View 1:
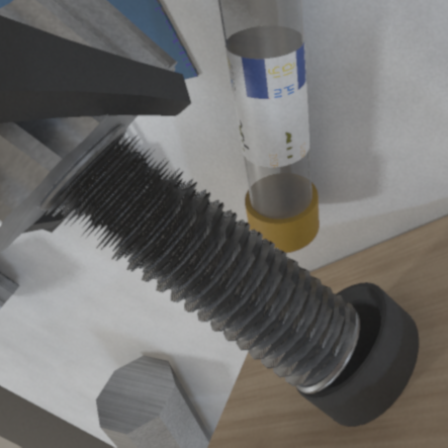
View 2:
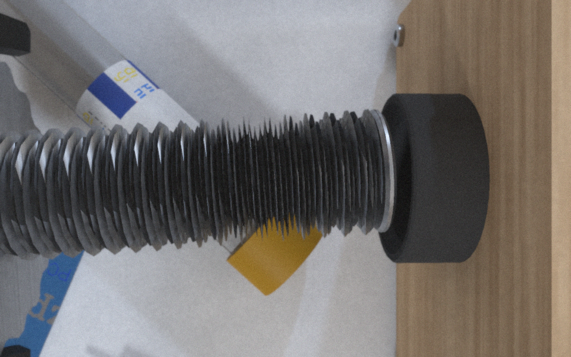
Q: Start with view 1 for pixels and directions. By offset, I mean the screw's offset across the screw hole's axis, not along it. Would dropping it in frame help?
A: No
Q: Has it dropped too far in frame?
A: Yes
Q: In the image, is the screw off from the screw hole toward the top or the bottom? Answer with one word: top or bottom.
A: bottom
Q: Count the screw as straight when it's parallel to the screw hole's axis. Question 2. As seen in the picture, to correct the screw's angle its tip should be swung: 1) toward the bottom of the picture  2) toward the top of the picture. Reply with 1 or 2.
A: 1
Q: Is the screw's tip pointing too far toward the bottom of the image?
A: No
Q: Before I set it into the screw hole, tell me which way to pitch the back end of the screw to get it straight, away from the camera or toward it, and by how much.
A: Toward the camera by 3.2°
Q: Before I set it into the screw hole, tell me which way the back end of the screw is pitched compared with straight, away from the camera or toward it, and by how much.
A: Away from the camera by 3.2°
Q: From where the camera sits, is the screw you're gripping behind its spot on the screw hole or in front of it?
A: In front
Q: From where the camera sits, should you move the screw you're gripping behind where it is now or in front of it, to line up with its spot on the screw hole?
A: Behind
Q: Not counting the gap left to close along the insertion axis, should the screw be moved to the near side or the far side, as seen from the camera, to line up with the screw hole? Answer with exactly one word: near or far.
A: far
